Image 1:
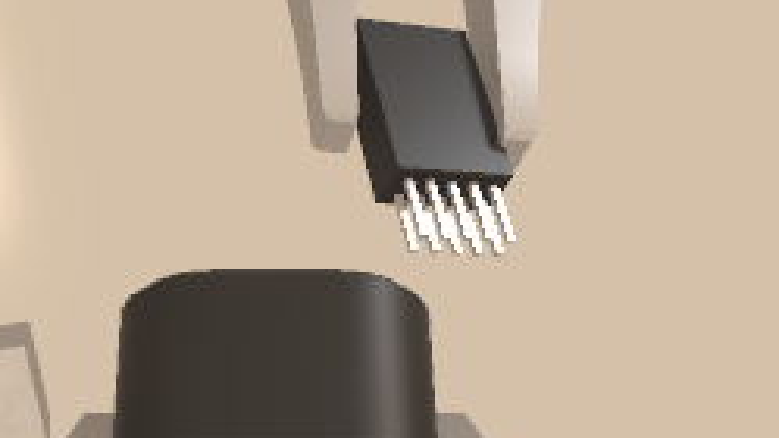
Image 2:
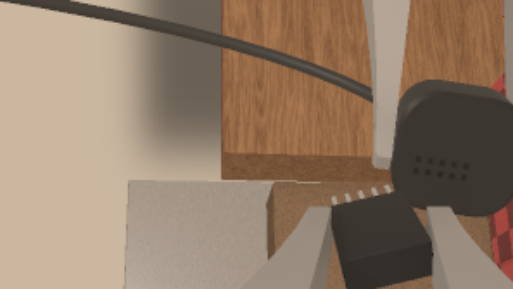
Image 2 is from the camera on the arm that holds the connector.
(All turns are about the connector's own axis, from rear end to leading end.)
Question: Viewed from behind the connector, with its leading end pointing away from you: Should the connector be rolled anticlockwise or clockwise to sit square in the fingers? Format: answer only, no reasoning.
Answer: clockwise
